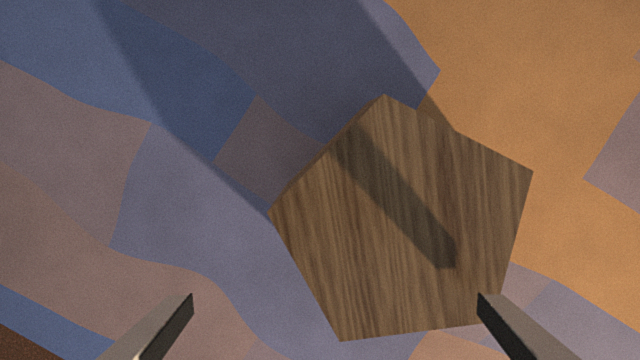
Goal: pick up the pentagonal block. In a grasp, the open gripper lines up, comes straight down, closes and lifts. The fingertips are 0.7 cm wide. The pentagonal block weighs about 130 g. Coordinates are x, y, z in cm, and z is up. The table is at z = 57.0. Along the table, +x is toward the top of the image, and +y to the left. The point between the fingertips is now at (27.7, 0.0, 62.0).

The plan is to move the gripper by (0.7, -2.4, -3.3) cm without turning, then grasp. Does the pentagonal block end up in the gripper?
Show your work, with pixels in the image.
Open fingertips: (281, 244) and (502, 243)
Their height above the table: 1.7 cm
Way in: clear.
The fingers overlap it by 2.7 cm from their tips.
Width at the pads: 6.9 cm
Once gripped, the pads press on it about 20° from head-on.
Weight: about 130 g
Center of mass: (390, 214), 1.4 cm horizontally from the middle of where it's gripped
The pads can hold that.
Answer: Yes
